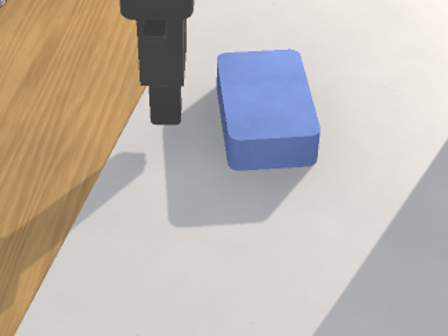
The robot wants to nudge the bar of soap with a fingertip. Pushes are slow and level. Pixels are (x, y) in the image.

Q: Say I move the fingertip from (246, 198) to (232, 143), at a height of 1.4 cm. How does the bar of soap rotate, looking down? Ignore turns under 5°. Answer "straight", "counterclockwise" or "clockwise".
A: clockwise
